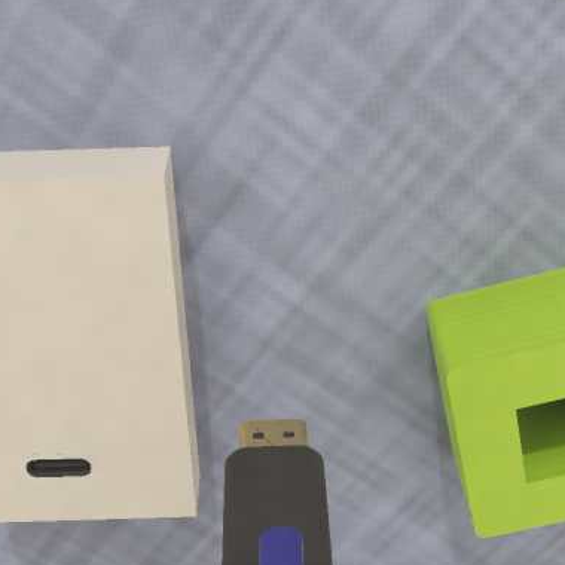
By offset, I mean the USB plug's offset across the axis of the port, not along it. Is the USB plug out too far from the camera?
No
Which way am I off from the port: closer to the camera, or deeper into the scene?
Closer to the camera.
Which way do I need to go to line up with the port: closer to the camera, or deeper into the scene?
Deeper into the scene.
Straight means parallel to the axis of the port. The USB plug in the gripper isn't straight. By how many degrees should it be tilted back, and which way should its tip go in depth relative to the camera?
5°, tip away from the camera
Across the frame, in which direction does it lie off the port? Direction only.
right
